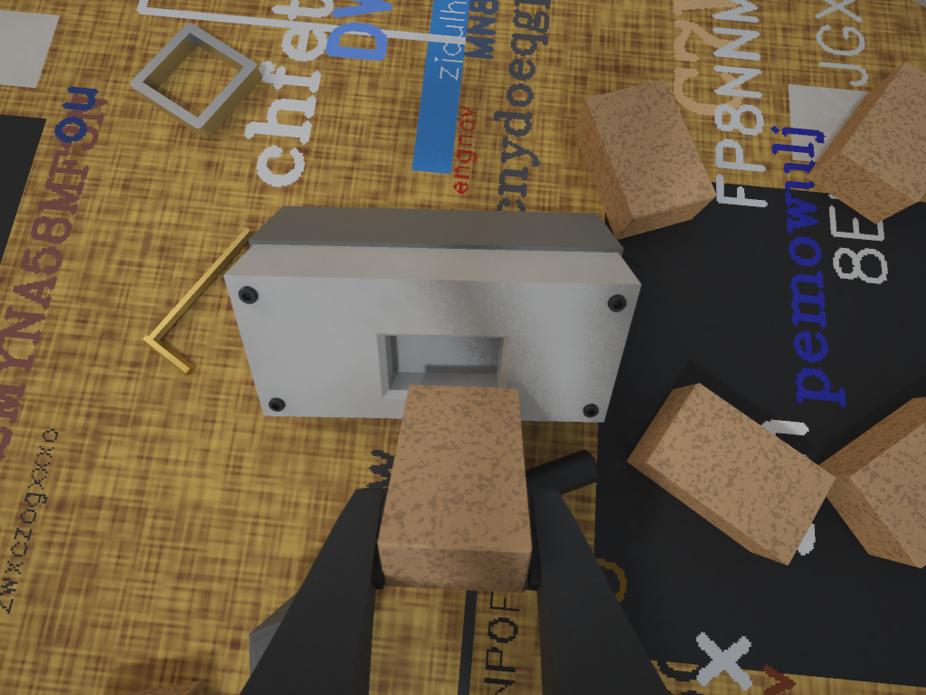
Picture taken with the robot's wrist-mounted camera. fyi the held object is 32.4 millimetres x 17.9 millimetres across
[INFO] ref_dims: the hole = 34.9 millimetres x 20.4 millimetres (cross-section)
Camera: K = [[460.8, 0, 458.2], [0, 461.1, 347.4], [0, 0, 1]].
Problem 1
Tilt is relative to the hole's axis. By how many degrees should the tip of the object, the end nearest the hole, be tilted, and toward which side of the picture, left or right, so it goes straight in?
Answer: 2° to the left

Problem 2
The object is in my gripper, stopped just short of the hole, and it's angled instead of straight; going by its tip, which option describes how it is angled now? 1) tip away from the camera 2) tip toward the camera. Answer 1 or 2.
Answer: 2

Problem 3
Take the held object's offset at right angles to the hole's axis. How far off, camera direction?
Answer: 12 mm too far from the camera.

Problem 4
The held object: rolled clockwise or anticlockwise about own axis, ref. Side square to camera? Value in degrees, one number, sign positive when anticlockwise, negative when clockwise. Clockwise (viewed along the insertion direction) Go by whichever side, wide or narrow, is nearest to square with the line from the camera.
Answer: 2
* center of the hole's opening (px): [444, 368]
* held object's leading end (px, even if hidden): [463, 407]
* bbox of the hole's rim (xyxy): [383, 339, 504, 396]
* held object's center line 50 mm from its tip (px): [454, 563]
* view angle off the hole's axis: 37°
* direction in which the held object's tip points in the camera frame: [0.05, -0.59, 0.81]
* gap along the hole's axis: 4 mm
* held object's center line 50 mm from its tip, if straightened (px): [464, 559]
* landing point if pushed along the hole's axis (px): [463, 399]
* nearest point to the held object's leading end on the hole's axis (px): [443, 376]
